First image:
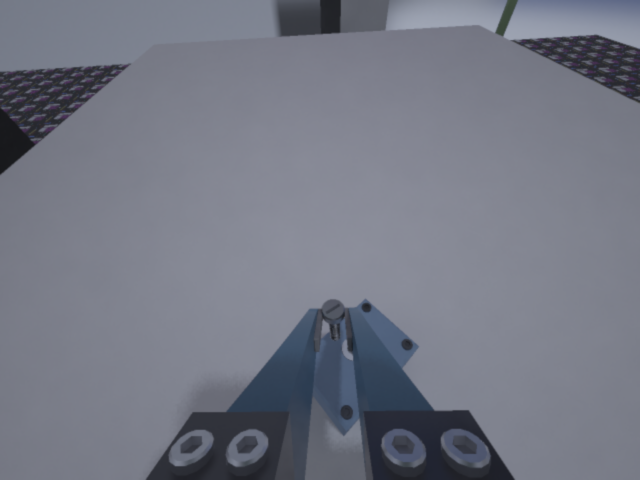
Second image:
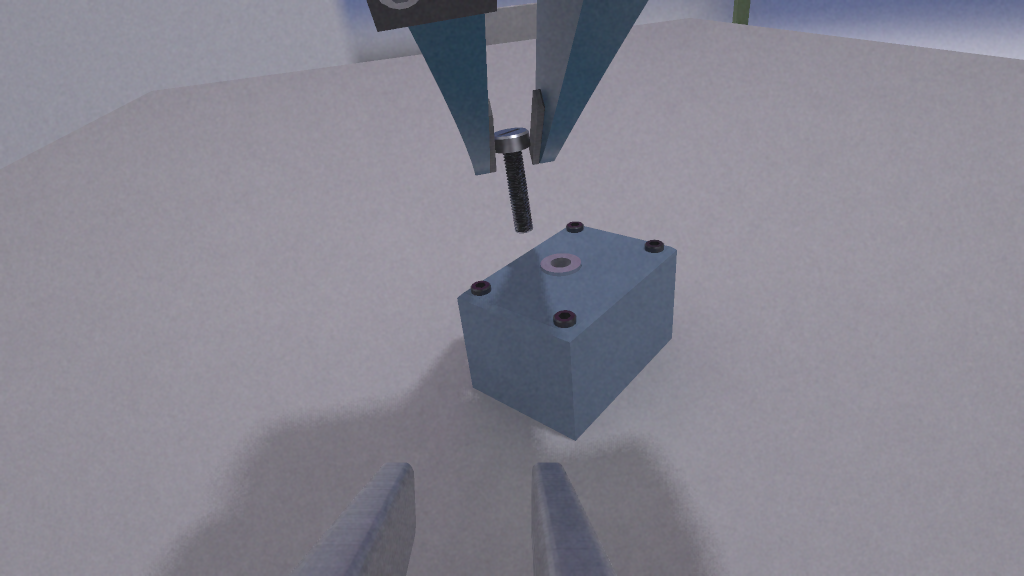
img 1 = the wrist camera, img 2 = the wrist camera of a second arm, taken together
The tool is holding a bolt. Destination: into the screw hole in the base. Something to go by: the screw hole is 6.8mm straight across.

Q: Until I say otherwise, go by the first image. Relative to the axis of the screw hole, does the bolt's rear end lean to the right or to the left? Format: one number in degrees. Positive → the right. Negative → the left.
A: -3
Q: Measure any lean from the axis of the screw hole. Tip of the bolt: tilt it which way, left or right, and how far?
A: 3° to the left
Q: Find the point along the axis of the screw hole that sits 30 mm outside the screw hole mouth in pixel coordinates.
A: (356, 328)
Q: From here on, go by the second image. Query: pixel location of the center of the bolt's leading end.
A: (524, 229)
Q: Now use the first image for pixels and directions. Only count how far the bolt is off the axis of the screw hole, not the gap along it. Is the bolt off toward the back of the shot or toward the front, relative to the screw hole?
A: Toward the back
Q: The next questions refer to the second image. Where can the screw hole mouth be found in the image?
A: (560, 262)
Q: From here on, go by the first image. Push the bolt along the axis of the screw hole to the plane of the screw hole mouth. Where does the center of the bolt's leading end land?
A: (334, 343)
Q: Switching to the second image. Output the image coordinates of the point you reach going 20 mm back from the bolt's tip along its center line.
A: (514, 168)
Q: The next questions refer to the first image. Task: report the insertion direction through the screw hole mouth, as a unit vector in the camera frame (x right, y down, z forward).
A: [0.03, 0.64, 0.76]
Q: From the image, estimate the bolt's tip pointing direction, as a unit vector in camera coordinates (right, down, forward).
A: [0.08, 0.68, 0.73]
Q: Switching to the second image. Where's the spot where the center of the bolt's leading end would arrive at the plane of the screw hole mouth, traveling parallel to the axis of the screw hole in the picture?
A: (527, 262)
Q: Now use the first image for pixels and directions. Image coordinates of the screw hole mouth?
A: (353, 348)
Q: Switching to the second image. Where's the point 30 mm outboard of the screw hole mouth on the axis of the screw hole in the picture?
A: (555, 173)
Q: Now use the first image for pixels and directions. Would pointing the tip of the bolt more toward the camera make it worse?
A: Yes
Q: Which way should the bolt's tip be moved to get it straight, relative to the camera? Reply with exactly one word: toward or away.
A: away
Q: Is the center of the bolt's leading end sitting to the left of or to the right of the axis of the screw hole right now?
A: Left
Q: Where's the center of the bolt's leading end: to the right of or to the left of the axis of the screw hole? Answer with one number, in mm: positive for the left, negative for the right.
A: 10.9
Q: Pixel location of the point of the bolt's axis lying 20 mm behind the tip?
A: (333, 319)
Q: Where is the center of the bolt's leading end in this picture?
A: (335, 335)
